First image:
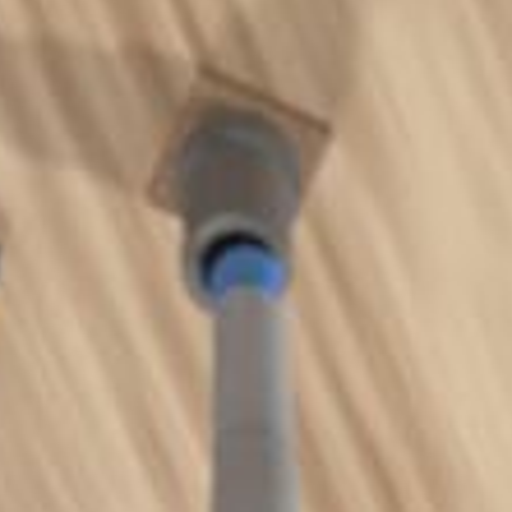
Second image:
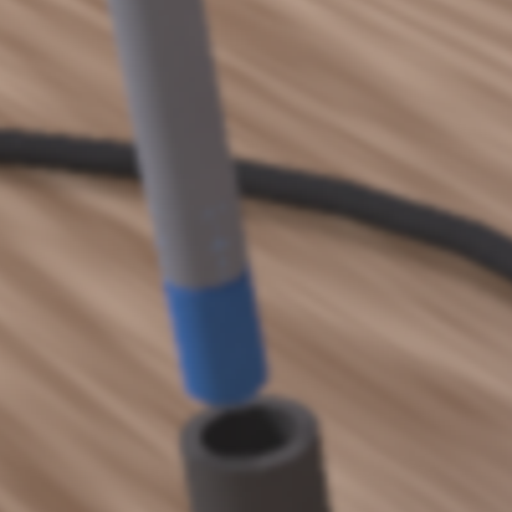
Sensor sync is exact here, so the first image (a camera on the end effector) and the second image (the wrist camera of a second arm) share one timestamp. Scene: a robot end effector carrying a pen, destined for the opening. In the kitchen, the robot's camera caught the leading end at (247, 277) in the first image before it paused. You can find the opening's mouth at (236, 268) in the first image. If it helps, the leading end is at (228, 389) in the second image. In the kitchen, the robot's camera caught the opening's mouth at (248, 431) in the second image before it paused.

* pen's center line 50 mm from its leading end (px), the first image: (252, 435)
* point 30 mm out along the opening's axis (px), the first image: (234, 349)
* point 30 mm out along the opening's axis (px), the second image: (208, 184)
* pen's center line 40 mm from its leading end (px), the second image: (163, 41)
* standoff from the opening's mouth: 6 mm
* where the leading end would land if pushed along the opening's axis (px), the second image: (237, 438)
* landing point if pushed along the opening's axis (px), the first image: (247, 262)

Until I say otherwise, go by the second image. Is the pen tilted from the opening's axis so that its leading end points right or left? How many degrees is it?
right, 1.0 degrees

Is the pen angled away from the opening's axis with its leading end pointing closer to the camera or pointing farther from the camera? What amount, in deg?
closer, 0.8 degrees

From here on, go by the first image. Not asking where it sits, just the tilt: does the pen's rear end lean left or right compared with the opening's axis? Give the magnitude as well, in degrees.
right, 0.9 degrees

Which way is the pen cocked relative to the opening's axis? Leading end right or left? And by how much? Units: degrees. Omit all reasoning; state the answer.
left, 0.9 degrees

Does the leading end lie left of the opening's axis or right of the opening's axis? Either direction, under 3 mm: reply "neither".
neither

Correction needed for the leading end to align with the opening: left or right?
left
